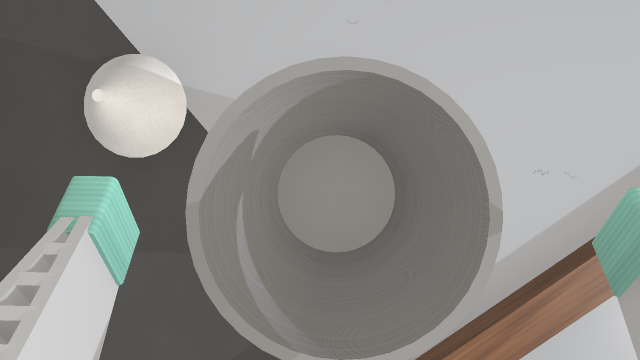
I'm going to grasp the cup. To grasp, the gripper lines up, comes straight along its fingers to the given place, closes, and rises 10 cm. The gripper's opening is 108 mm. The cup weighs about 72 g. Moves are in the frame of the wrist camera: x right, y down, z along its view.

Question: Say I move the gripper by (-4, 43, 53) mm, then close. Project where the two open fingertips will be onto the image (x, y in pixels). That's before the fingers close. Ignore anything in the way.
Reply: (179, 328) and (504, 336)

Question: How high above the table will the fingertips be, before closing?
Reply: 60 mm

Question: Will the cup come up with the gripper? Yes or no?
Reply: No

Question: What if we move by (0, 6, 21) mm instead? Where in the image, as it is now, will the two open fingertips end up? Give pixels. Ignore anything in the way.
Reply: (159, 223) and (562, 232)
